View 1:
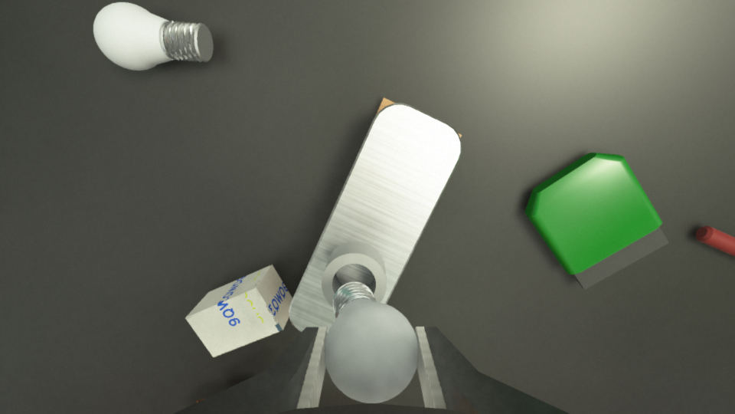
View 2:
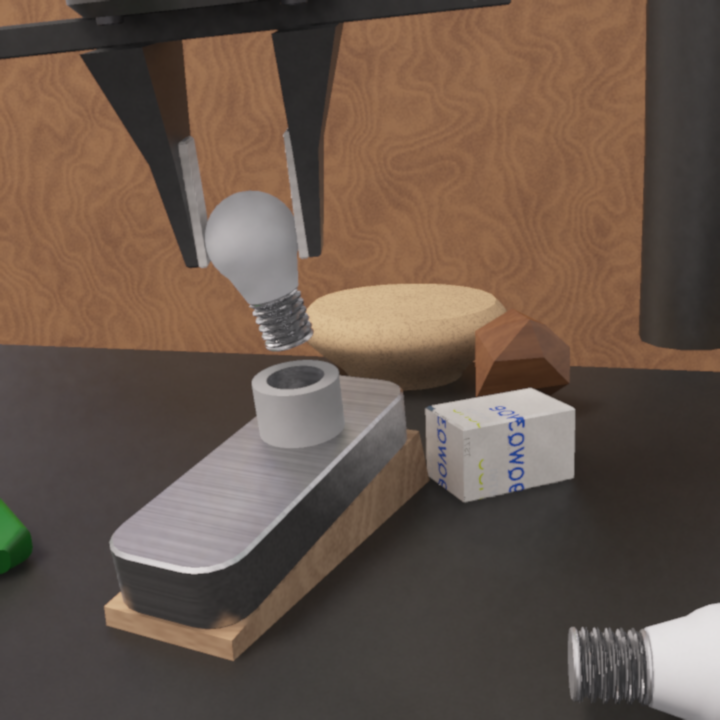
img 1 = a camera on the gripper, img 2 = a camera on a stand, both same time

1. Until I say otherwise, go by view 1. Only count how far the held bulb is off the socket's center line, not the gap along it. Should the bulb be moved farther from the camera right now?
No

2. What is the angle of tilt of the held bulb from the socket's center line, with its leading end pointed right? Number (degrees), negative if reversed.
-12

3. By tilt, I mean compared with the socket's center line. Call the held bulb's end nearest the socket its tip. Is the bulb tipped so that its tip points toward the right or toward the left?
Its tip points toward the left.
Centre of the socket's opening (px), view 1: (354, 284)
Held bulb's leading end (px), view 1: (352, 300)
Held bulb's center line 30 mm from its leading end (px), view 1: (376, 363)
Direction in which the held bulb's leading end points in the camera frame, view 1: [-0.20, -0.19, 0.96]
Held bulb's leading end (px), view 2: (290, 340)
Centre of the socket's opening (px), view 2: (295, 377)
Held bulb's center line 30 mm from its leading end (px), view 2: (244, 216)
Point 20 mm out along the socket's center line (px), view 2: (283, 295)
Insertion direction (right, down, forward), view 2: [0.10, 0.92, 0.38]
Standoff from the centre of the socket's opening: 8.7 mm
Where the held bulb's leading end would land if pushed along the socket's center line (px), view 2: (295, 375)
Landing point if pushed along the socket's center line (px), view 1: (354, 287)

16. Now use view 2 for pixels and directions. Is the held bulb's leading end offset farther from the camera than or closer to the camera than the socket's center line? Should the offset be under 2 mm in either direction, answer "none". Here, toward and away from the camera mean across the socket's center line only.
none

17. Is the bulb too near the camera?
No

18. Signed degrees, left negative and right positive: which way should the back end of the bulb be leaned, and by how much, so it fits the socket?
+12°
